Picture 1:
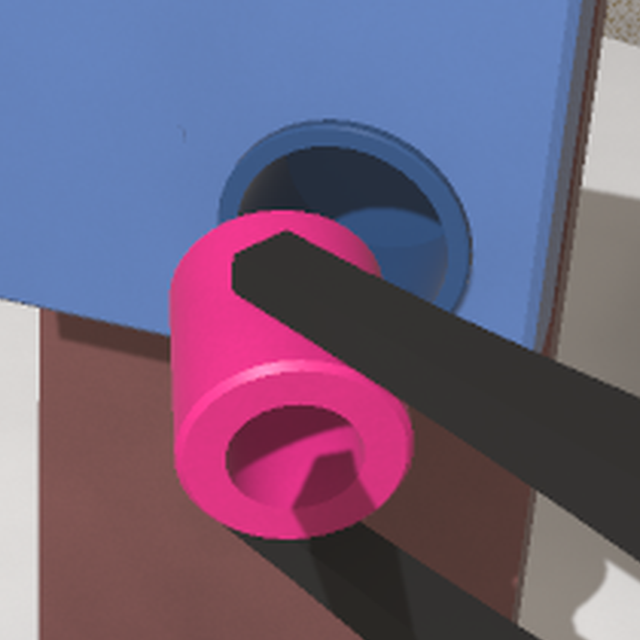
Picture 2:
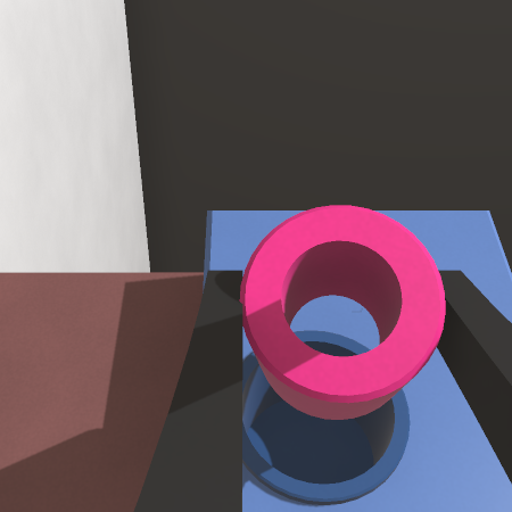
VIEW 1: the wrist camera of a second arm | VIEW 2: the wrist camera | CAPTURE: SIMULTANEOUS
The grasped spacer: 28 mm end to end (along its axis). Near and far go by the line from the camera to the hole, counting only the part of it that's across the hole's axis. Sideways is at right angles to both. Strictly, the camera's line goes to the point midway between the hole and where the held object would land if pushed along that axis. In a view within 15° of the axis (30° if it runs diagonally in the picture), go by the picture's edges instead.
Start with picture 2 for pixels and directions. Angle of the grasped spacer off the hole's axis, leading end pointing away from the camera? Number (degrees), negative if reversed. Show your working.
If it were straight, the grasped spacer would be seen about 33° from end-on
It's seen about 12° from end-on
Its tail end leans 33 - 12 = 21° closer to the camera, so its leading end points farther from the camera
=> +21

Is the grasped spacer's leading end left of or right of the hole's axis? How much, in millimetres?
right, 0.4 mm

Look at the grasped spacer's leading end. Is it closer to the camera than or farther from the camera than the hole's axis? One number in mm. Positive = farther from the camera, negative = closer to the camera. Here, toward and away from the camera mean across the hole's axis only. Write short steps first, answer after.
Picture 2: leading end at (333, 339), hole at (317, 406)
Picture 1: leading end at (276, 297), hole at (340, 243)
Let g be the gap along the axis, d the offset away from picture 2's camera, and s the offset to the right in picture 2
s ≈ 0.4 mm
In picture 2 it looks 11.8 mm out along the axis: 0.45 g + 0.89 d = 11.8
In picture 1 it looks 9.6 mm out along the axis: 0.55 g + 0.05 d - 0.84 s = 9.6
Solving: g = 17.7 mm, d = 4.3 mm
=> +4.3

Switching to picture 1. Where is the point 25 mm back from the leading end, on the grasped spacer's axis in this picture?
(292, 438)

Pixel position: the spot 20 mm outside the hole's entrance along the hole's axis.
(301, 323)

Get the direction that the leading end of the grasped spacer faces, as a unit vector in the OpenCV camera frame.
[-0.05, -0.49, 0.87]

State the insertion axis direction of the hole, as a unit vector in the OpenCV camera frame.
[0.30, -0.37, 0.88]

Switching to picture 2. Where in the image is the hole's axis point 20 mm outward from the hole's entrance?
(328, 352)

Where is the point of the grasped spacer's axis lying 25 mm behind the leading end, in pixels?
(339, 302)

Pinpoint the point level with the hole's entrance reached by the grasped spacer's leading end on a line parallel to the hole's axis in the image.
(323, 388)

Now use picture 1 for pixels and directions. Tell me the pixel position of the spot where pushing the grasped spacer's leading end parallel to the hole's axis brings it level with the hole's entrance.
(312, 228)
